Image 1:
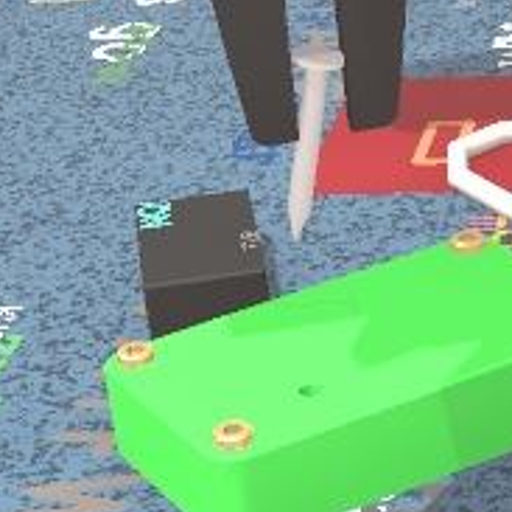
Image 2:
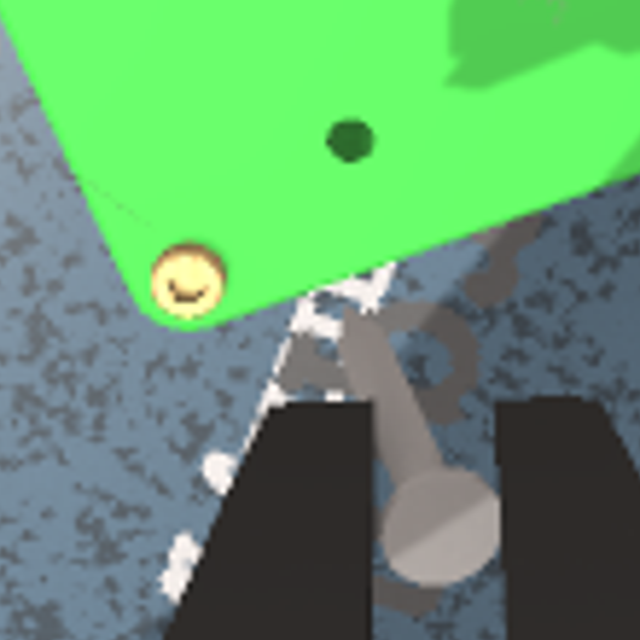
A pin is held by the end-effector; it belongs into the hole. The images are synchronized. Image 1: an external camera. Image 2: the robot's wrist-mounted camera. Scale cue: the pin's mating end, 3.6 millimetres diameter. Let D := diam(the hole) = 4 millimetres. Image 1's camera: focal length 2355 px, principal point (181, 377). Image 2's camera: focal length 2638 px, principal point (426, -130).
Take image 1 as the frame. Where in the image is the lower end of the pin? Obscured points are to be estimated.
(295, 239)
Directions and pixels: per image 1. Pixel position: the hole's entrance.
(310, 390)
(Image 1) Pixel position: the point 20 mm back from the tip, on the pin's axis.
(310, 118)
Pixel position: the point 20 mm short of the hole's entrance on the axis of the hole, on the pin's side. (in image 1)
(297, 278)
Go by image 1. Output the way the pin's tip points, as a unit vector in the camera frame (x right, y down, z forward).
[-0.10, 0.89, 0.45]
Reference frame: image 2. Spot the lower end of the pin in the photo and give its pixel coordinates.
(347, 308)
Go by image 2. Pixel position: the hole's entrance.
(350, 140)
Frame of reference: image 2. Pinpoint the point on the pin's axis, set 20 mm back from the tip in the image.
(407, 448)
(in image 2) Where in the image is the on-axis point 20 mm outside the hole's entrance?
(345, 246)
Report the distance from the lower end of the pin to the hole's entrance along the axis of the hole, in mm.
27 mm
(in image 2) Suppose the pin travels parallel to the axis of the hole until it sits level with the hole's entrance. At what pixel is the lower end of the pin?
(354, 157)
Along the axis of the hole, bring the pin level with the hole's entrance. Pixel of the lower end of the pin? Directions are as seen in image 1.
(313, 394)
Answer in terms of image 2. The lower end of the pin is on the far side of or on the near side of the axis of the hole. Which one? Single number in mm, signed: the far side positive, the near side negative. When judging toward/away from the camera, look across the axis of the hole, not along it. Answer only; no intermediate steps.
2
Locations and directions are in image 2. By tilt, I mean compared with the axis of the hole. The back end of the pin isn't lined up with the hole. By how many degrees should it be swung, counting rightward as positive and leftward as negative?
-13°
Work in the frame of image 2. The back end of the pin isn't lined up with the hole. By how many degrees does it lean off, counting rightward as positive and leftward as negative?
+13°
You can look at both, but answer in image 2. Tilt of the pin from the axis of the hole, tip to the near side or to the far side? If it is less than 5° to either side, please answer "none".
none
